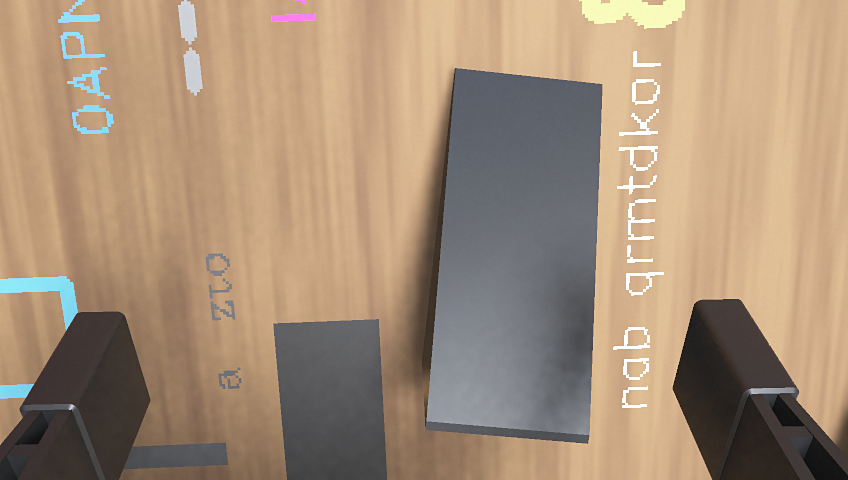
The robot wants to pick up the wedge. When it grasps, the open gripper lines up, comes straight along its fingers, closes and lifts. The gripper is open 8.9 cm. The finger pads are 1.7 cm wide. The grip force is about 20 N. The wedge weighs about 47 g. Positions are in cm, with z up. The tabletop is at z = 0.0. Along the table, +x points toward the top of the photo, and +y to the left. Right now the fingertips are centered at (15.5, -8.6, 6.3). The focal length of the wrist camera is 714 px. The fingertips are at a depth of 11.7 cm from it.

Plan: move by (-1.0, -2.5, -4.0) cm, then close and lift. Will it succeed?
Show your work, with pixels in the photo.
Open fingertips: (323, 326) and (720, 318)
Their height above the table: 2.2 cm
Way in: clear.
The fingers overlap it by 1.7 cm from their tips.
Width at the pads: 3.5 cm
Once gripped, the pads press on it head-on.
Weight: about 47 g
Center of mass: (508, 283)
The pads can hold that.
Answer: Yes.

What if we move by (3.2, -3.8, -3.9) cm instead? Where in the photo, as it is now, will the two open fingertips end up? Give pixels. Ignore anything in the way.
(380, 136) and (806, 130)
